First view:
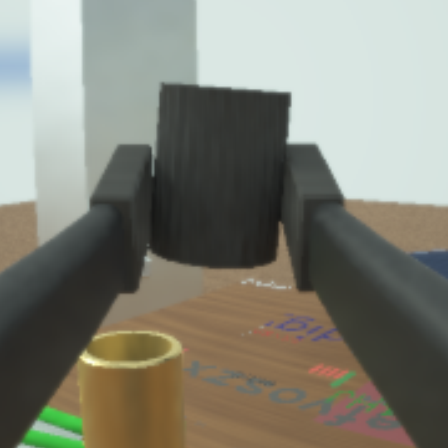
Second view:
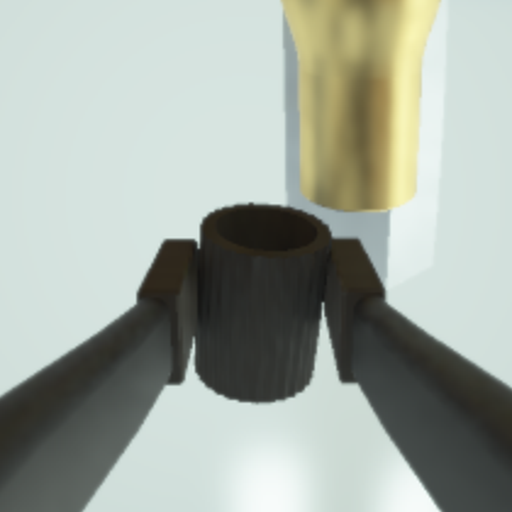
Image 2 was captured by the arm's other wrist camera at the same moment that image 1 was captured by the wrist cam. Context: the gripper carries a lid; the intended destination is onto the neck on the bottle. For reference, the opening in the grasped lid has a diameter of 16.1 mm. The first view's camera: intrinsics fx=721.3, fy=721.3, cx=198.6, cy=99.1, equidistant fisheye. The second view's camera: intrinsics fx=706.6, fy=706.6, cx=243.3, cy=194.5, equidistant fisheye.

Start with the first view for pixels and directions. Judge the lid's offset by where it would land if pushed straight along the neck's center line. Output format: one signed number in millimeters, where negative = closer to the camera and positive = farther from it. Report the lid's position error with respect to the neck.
12.2
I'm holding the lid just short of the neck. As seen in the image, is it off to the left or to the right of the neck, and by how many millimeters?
To the right, 13.3 mm
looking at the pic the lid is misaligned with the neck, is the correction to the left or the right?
to the left
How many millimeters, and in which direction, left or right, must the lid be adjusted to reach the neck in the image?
13.3 mm, left
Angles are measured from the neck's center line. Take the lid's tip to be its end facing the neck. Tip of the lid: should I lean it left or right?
Right.
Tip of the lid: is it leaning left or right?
Left.
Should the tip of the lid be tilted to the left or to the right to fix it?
The tip should be tilted to the right.
